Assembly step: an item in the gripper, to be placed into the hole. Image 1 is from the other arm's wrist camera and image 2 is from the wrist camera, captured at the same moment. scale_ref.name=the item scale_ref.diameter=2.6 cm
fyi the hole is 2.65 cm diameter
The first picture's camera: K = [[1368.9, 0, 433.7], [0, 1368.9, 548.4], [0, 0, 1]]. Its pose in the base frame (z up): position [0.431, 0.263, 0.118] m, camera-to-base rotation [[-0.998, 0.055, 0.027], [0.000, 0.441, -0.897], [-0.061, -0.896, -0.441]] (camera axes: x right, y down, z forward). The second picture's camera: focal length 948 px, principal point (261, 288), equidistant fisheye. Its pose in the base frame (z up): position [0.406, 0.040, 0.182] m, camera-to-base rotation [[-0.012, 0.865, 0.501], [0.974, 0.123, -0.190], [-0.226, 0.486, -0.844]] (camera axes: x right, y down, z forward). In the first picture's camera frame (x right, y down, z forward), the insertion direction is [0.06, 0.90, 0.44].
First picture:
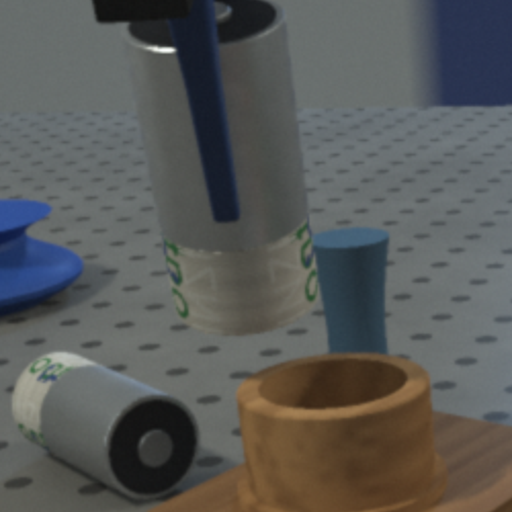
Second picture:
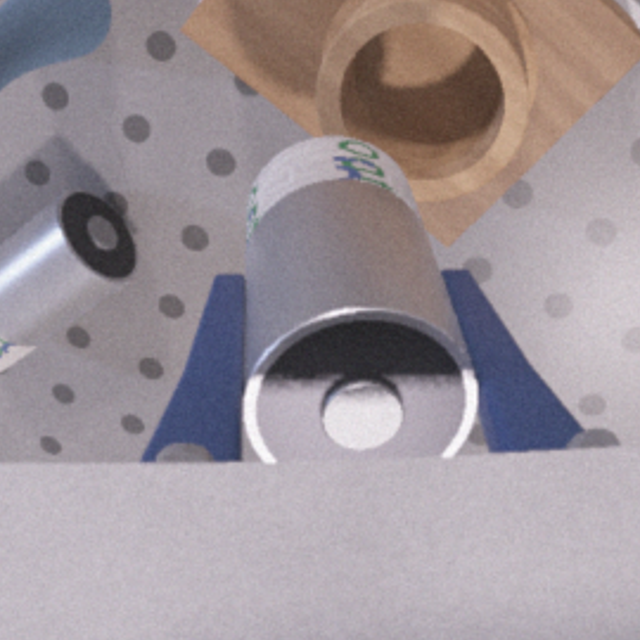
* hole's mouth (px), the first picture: (333, 382)
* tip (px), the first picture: (247, 300)
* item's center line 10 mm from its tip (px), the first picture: (239, 249)
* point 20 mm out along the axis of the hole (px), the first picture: (322, 271)
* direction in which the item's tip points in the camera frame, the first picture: [0.06, 0.77, 0.64]
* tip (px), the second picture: (330, 214)
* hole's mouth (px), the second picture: (421, 103)
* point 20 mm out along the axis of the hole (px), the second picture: (411, 148)
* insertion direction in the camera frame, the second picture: [0.23, -0.49, 0.84]
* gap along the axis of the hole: 12.5 mm
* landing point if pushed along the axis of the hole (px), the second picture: (342, 182)
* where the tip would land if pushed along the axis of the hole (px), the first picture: (255, 366)

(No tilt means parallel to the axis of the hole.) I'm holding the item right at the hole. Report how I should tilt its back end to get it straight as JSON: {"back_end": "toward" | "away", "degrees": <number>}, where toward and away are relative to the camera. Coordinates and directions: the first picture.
{"back_end": "away", "degrees": 13.3}

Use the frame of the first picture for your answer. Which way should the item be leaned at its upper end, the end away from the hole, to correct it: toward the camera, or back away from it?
Back away from it

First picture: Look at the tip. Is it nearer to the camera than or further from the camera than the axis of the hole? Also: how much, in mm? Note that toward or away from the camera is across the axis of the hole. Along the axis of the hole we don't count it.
13.8 mm further

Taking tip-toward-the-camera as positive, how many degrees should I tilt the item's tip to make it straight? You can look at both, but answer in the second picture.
3.3 degrees
